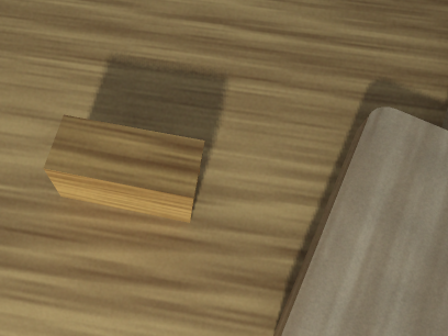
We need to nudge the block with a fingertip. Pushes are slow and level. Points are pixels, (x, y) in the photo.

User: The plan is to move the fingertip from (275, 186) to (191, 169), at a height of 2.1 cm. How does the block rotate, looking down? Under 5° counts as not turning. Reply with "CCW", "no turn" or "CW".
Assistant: no turn
